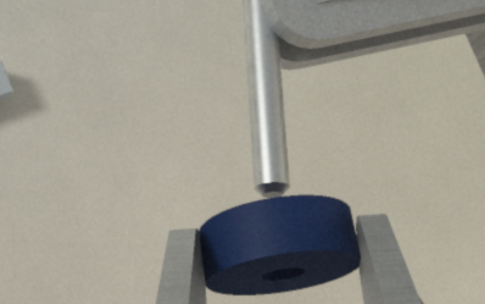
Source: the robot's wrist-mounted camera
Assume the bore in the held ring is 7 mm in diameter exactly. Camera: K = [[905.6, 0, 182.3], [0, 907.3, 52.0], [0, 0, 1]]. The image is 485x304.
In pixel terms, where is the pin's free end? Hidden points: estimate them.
[272, 194]
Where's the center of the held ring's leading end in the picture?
[274, 221]
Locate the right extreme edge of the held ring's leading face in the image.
[350, 209]
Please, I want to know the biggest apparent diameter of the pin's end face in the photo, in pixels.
21
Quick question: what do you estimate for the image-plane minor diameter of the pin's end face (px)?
6
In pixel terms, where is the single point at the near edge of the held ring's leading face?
[272, 197]
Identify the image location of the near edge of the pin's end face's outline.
[272, 191]
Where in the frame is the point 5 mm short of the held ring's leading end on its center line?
[279, 251]
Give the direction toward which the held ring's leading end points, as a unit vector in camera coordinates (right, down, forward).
[-0.12, -0.87, 0.47]
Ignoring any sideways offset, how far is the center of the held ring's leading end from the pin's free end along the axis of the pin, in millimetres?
4.8 mm
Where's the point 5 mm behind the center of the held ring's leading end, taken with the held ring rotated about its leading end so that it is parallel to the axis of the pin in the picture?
[276, 251]
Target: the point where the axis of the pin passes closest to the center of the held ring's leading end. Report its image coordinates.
[274, 223]
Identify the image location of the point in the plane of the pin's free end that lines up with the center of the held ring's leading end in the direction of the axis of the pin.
[272, 192]
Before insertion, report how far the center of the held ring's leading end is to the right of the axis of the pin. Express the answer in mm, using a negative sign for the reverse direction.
0.0
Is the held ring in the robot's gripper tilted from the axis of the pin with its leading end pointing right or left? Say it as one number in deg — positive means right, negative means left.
-6
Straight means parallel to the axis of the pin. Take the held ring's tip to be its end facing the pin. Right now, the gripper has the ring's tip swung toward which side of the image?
Left
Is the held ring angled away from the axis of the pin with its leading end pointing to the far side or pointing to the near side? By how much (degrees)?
2 deg to the far side
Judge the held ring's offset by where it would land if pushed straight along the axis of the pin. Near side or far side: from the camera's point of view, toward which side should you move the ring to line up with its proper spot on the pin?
Far side
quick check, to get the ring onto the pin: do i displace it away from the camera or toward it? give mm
away from the camera, 1.2 mm
